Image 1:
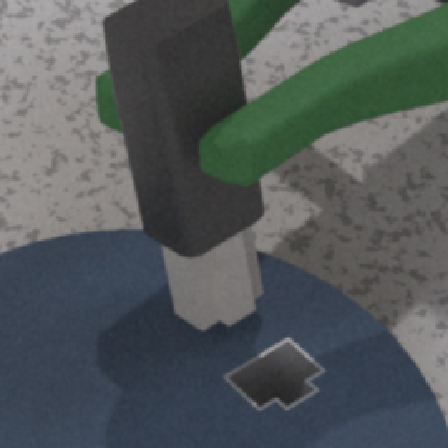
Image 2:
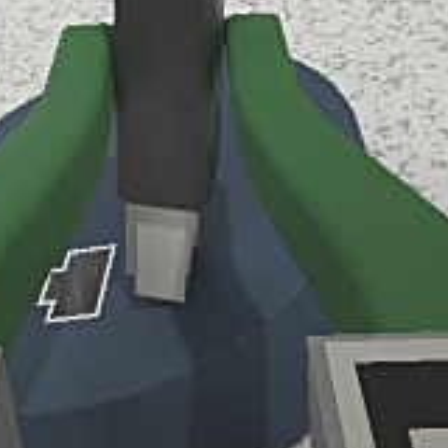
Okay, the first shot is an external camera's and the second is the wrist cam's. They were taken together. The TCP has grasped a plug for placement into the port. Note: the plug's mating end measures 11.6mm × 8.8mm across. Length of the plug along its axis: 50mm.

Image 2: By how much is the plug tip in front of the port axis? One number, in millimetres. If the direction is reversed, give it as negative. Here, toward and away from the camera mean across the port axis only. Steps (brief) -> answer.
Image 2: lower end at (168, 268), port at (82, 282)
Image 1: lower end at (219, 304), port at (274, 374)
Let g be the gap along the axis, d the offset away from image 2's camera, and s the offset to the right in image 2
s ≈ 12.0 mm
In image 2 it looks -4.0 mm out along the axis: 0.78 g + 0.62 d - 0.04 s = -4.0
In image 1 it looks 8.5 mm out along the axis: 0.66 g - 0.74 d + 0.15 s = 8.5
Solving: g = 1.6 mm, d = -7.7 mm
=> 7.7

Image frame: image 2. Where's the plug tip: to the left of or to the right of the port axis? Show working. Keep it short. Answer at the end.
Lower end at (168, 268), port at (82, 282)
Gap along the axis ≈ 1.6 mm
Pushed straight in, it lands at (171, 277)
Its miss has a component of 84.8 px to the right
Scale that way ≈ 7.09 px/mm
Offset = 84.8 / 7.09 = 12.0 mm
=> Right

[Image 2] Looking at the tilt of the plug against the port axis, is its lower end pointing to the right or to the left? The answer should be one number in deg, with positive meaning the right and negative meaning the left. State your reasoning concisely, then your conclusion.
Lower end at (168, 268)
30 mm back along its center line: (170, 74)
If it were straight, that would be at (98, 88)
The difference has a component of 70.6 px to the right
At about 7.6 px/mm, that's 70.6 / 7.6 = 9.3 mm
Its top leans asin(9.3 / 30) = 18° that way, so its lower end points to the left
=> -18
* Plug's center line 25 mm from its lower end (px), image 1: (193, 167)
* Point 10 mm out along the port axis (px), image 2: (59, 227)
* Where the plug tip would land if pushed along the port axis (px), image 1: (218, 311)

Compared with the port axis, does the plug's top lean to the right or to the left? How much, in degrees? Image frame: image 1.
Left, 17°

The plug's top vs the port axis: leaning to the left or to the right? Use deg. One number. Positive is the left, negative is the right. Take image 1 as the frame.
17

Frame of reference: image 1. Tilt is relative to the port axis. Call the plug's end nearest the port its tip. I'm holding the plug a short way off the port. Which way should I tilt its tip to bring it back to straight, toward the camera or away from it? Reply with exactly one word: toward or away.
away
